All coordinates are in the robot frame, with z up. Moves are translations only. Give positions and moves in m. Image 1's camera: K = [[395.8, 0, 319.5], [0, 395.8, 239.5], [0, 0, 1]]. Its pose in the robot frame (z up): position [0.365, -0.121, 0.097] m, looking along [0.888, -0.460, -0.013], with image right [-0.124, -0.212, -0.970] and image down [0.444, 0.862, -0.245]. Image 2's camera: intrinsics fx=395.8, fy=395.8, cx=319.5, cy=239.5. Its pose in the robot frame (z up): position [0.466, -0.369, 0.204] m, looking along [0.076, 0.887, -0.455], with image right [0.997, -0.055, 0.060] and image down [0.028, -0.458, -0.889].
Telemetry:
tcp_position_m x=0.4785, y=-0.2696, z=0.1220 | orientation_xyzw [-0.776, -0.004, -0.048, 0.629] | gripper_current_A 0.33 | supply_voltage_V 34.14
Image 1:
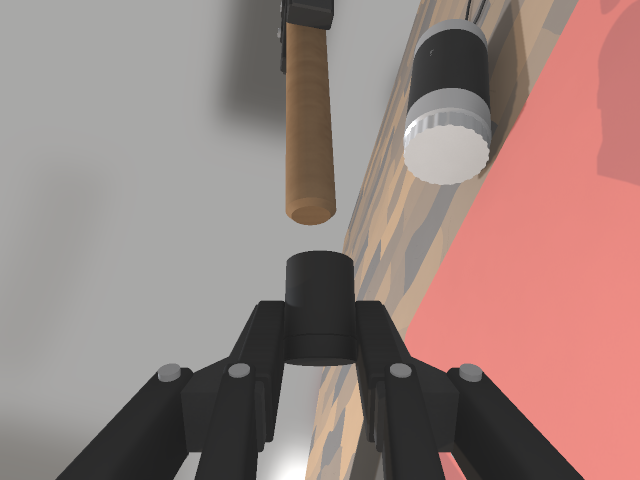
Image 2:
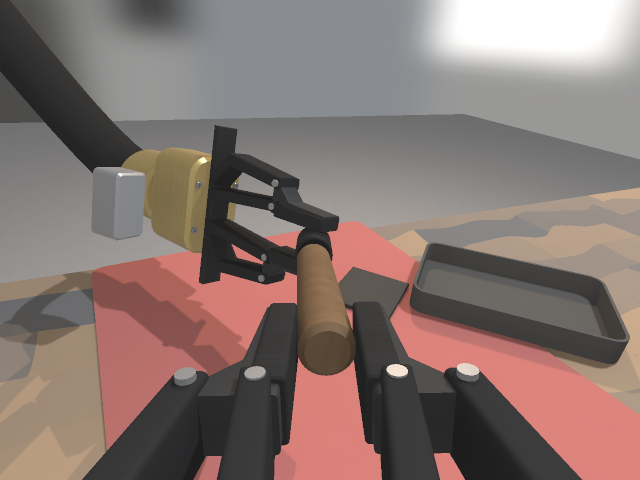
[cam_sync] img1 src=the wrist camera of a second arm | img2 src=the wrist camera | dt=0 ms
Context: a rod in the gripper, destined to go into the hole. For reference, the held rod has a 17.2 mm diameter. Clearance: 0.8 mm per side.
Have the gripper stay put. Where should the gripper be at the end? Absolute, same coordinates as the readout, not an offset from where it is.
x=0.4785, y=-0.2696, z=0.1220
